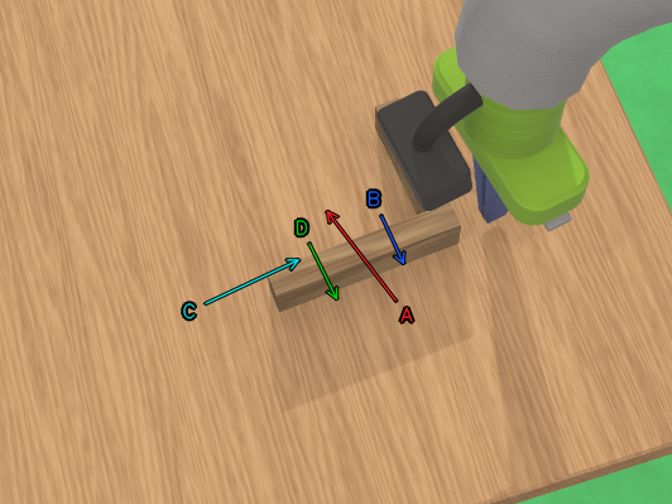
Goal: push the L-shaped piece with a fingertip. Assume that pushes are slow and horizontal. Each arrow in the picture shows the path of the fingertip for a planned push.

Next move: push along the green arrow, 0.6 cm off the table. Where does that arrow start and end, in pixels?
From [309, 243] to [336, 298]

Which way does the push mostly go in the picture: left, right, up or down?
down

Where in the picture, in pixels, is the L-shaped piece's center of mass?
[383, 219]

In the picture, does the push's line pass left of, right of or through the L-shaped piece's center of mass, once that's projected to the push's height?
Left of it

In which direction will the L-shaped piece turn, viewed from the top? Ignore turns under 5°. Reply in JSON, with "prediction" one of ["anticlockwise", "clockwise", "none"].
{"prediction": "anticlockwise"}
